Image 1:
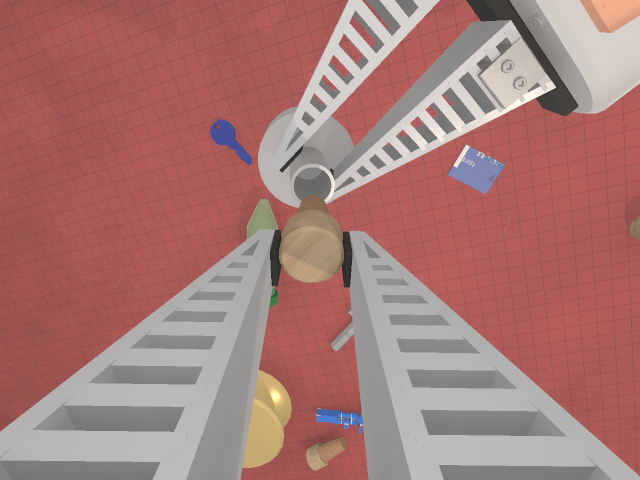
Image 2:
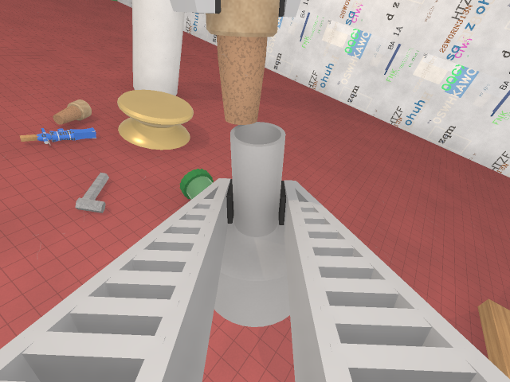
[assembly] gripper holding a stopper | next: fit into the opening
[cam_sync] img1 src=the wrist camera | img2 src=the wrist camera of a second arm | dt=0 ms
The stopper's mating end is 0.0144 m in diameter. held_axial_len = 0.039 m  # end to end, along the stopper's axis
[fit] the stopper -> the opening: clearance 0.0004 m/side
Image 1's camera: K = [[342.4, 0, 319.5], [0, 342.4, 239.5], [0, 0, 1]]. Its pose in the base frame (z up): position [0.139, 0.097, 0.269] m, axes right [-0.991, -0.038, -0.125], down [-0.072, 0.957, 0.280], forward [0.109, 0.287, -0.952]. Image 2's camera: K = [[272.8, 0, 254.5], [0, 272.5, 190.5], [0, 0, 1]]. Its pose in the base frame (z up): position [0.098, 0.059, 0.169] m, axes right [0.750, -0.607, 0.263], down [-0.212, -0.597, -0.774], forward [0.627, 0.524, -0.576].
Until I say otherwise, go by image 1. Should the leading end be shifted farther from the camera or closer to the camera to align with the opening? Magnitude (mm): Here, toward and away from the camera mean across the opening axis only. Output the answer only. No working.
closer, 8.3 mm
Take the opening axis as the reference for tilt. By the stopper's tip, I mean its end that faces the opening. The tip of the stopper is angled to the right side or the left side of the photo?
It is angled to the right side.
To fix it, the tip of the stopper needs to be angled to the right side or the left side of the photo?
It needs to be angled to the left side.
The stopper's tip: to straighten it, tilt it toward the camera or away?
Away, by 2°.
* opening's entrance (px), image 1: (312, 186)
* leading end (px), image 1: (313, 207)
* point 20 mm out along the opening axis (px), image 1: (316, 202)
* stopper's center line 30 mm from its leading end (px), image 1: (312, 243)
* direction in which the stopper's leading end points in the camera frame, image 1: [0.00, -0.47, 0.88]
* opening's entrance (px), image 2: (257, 133)
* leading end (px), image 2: (241, 119)
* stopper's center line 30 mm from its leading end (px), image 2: (242, 13)
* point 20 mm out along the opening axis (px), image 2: (259, 67)
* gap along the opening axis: 1.9 mm
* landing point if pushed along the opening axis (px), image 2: (241, 124)
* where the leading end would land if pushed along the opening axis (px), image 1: (313, 206)
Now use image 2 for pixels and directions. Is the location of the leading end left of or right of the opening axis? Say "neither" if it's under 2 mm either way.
left
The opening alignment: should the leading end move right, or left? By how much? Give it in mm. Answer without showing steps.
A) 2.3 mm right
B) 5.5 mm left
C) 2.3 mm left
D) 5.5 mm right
D
